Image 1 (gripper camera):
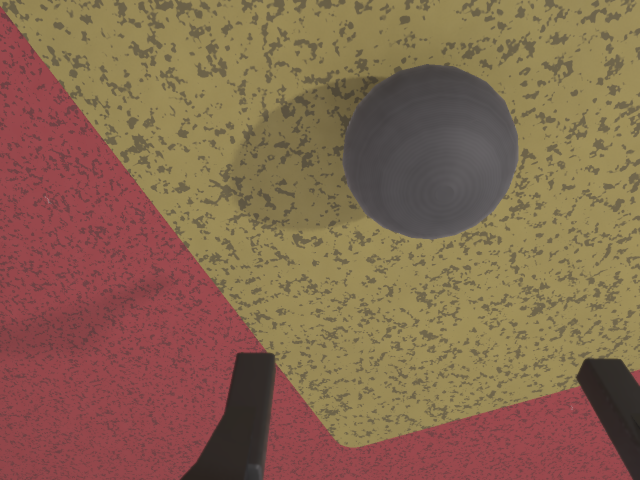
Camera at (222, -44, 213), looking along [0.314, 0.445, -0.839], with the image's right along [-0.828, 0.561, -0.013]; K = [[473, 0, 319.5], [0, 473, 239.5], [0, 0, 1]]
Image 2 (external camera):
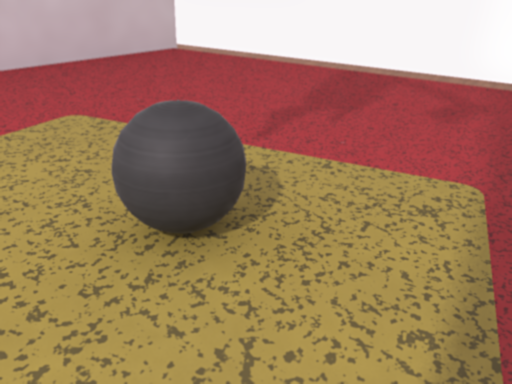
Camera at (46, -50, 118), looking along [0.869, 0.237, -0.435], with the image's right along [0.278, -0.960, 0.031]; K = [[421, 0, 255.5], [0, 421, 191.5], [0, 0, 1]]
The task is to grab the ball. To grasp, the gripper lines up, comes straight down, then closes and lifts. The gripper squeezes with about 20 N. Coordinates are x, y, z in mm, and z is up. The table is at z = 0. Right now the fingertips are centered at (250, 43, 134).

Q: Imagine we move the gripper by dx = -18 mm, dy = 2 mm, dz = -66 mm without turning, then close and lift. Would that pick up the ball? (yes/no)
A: no
